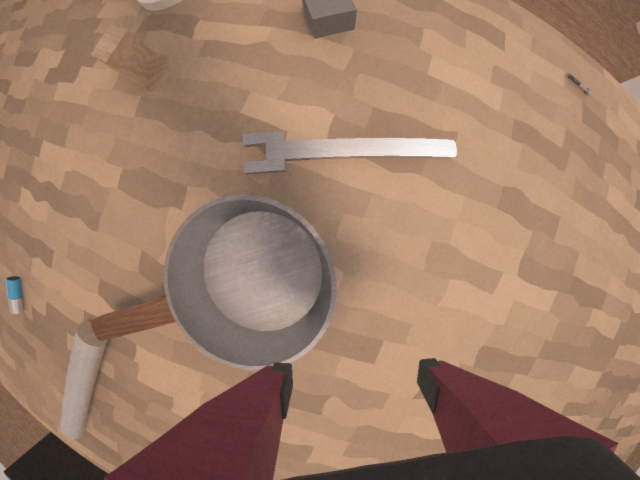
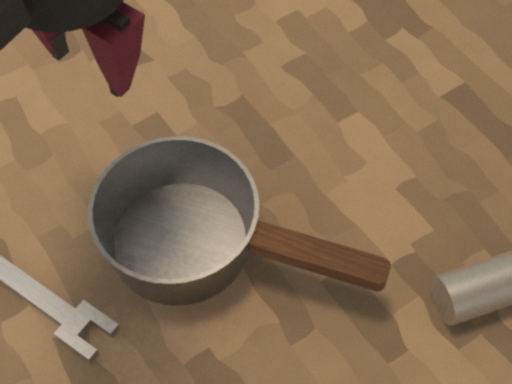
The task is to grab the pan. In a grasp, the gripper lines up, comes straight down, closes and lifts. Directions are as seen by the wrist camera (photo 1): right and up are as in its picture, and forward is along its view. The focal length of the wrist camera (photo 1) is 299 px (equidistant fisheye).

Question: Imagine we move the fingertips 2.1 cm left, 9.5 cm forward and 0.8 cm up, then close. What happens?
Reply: The fingers miss it, and close on air.

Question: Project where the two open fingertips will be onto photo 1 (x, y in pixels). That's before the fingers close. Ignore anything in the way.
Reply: (273, 303) and (344, 303)

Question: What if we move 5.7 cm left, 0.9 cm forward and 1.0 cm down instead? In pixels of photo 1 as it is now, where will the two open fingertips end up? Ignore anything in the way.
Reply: (170, 376) and (272, 387)

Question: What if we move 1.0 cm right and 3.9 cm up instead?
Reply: (319, 273) and (449, 270)

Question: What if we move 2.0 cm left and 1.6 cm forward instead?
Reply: (249, 357) and (361, 359)

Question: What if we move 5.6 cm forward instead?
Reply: (301, 331) and (387, 330)

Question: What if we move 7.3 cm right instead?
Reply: (471, 364) and (555, 347)

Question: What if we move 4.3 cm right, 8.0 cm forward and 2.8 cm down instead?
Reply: (369, 359) and (437, 354)

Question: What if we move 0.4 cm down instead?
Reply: (293, 385) and (416, 381)

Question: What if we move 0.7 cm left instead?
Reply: (274, 374) and (400, 372)
